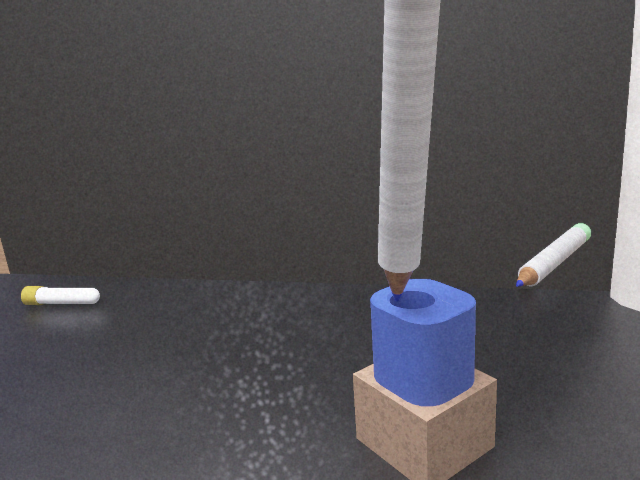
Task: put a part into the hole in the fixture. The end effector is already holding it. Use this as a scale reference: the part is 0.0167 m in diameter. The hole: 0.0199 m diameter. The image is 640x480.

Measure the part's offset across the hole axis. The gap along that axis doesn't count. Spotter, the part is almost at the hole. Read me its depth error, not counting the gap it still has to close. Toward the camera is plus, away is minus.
+12.1 mm

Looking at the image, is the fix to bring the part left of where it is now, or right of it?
The fix is to bring it right.

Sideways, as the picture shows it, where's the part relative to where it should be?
Too far left

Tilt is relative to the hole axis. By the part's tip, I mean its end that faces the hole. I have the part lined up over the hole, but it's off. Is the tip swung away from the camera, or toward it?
Away from the camera.

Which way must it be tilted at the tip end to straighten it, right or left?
right

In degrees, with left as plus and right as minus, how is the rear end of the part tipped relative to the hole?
-3.8°

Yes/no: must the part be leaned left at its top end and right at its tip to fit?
yes
